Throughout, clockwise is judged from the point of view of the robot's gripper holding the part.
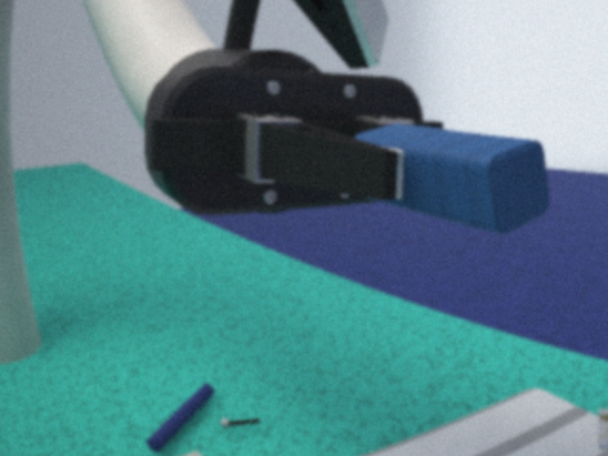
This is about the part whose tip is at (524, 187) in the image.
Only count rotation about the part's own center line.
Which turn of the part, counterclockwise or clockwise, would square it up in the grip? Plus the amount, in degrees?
Counterclockwise, 13.1 degrees
